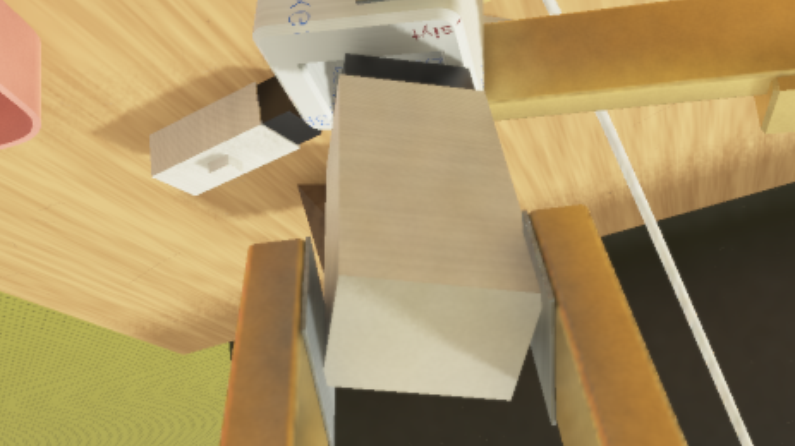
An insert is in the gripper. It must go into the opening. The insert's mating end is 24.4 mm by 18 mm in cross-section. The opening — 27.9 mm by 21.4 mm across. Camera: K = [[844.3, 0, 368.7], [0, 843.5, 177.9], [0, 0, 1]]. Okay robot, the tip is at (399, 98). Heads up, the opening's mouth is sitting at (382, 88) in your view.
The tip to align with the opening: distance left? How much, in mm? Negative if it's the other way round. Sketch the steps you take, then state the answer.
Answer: Tip at (399, 98), opening at (382, 88)
Gap along the axis ≈ 4.7 mm
Pushed straight in, it lands at (400, 78)
Its miss has a component of 17.8 px right
Scale that way ≈ 4.87 px/mm
Offset = 17.8 / 4.87 = 3.7 mm
Answer: 3.7
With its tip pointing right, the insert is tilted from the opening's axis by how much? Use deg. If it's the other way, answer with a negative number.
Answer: -4
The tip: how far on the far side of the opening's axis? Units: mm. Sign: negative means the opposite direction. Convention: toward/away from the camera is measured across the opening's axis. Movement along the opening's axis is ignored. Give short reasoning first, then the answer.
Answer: Tip at (399, 98), opening at (382, 88)
Gap along the axis ≈ 4.7 mm
Pushed straight in, it lands at (400, 78)
Its miss has a component of 11.0 px to the near side
Scale that way ≈ 2.6 px/mm
Offset = 11.0 / 2.6 = 4.2 mm
Answer: -4.2
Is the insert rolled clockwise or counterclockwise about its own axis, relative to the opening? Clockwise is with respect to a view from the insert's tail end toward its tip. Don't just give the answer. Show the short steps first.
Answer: Across its tip, its midline runs from (342, 92) to (456, 105)
Matched to the opening, that would run from (343, 111) to (456, 85)
So it's rolled about 22° clockwise
Answer: Clockwise
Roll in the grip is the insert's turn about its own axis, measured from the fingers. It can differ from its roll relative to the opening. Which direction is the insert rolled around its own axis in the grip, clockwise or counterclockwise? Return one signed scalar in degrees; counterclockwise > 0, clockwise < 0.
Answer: -16
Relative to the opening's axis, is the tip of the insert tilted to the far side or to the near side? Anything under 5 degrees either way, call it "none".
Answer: Far side
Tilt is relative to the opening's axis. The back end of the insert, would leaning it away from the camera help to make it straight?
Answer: Yes
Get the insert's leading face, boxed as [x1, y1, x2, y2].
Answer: [337, 53, 464, 141]
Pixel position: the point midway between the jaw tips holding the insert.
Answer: (423, 284)
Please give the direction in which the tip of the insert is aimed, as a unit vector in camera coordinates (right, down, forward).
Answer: [-0.03, -0.55, 0.83]
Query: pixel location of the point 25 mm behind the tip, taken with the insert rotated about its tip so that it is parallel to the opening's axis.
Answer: (393, 212)
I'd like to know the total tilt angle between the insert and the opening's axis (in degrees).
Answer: 31
